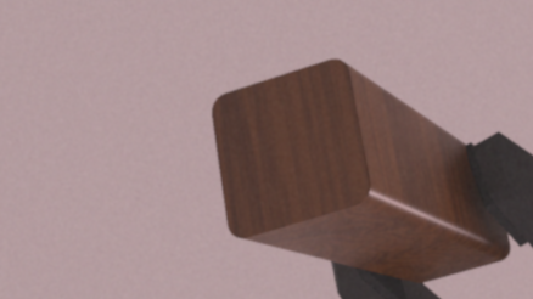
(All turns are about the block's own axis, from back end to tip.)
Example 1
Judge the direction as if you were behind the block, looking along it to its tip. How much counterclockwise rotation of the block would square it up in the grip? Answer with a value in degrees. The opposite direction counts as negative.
-13
